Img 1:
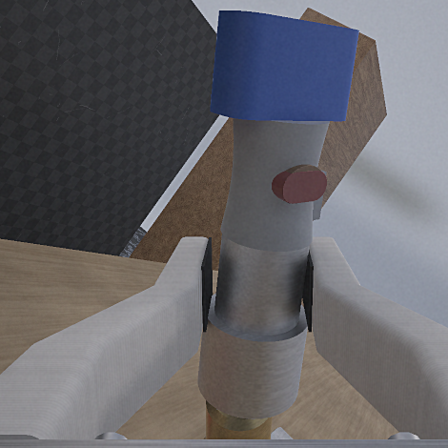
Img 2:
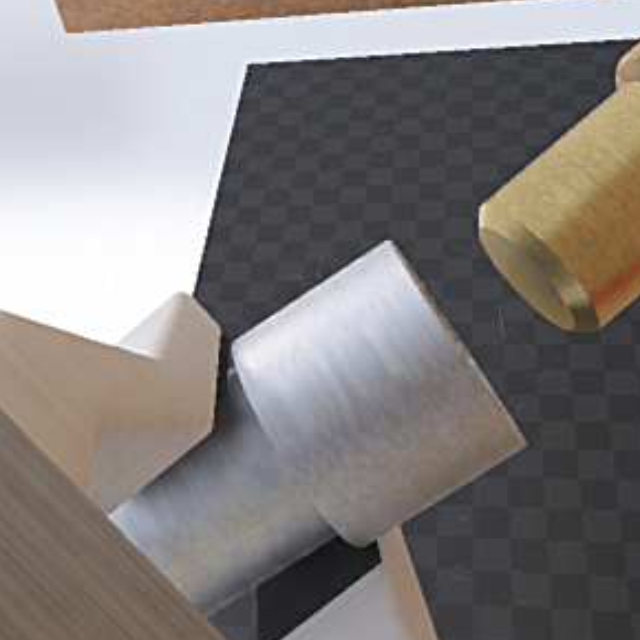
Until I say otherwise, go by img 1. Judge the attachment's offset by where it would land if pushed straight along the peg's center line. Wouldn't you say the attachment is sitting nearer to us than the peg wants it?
Yes
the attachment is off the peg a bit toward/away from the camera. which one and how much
toward, 6 mm
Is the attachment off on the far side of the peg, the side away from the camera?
No
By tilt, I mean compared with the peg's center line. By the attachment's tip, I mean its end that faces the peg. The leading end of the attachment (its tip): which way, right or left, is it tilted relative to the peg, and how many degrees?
Left, 4°
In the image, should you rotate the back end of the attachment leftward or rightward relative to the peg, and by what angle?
Leftward, 4°
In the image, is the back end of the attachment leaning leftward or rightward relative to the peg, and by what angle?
Rightward, 4°
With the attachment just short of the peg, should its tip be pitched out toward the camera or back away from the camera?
Back away from the camera
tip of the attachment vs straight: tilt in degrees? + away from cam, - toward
-12°
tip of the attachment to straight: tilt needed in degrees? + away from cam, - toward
+12°
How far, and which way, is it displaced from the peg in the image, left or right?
2 mm right
